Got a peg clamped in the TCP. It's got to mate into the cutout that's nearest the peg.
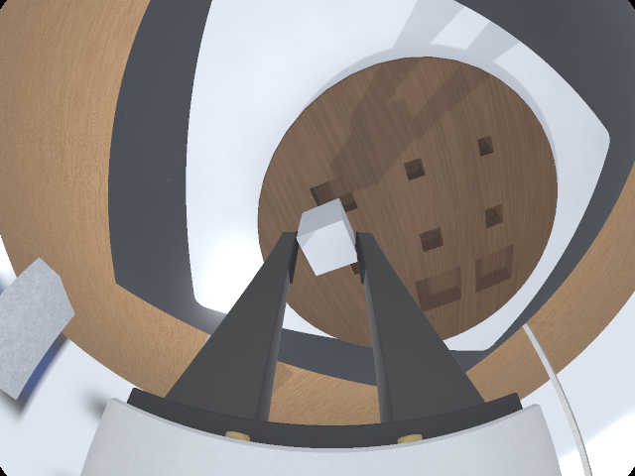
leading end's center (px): (328, 222)
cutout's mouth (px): (334, 198)
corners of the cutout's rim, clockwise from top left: (309, 188), (344, 175), (357, 208), (324, 220)
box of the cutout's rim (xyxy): [309, 175, 357, 220]
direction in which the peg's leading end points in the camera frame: [0.04, -0.45, 0.89]
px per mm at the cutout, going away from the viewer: 1.4
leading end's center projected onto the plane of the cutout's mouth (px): (329, 206)
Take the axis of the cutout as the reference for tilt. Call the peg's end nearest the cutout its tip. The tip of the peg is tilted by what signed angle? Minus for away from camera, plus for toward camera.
-3.6°
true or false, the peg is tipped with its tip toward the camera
false
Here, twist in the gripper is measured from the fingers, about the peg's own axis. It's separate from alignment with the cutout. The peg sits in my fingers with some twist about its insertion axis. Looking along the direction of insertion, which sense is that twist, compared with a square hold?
Counterclockwise
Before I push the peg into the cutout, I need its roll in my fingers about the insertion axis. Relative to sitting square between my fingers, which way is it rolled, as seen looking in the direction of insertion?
Counterclockwise
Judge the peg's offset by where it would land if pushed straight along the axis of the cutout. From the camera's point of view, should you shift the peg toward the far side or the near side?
The near side
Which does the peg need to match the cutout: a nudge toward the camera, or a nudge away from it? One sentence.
It needs a nudge toward the camera.
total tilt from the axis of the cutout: 4.0°
